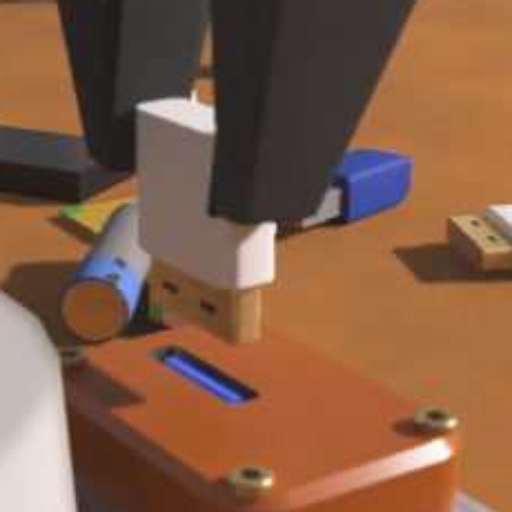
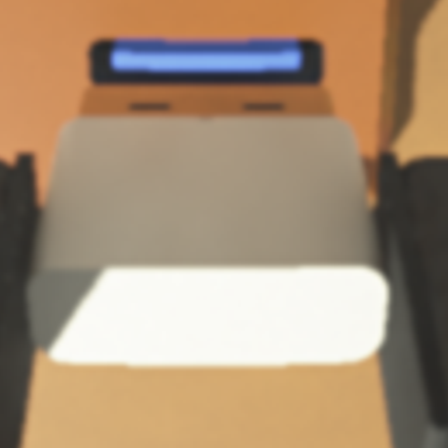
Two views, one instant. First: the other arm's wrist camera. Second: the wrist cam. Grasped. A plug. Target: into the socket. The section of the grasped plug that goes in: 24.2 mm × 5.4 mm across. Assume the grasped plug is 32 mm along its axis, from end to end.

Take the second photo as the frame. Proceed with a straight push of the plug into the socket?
Yes. It's lined up and straight, so guide it straight in.

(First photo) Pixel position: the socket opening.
(202, 373)

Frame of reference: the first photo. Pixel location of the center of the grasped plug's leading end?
(202, 319)

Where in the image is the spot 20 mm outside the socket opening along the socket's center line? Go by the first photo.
(202, 254)

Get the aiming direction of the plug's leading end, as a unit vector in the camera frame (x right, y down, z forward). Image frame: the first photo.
[0.03, 0.91, 0.41]

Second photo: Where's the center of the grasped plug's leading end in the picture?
(206, 109)

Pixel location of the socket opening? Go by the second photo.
(206, 65)

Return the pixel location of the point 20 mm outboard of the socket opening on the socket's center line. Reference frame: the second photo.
(206, 167)

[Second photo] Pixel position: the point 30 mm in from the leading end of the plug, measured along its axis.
(206, 300)

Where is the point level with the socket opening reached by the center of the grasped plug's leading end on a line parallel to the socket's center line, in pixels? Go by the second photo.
(206, 65)

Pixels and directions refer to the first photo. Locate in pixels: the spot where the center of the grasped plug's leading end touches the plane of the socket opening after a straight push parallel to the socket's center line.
(202, 373)

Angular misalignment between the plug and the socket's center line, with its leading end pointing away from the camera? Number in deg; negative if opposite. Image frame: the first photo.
0
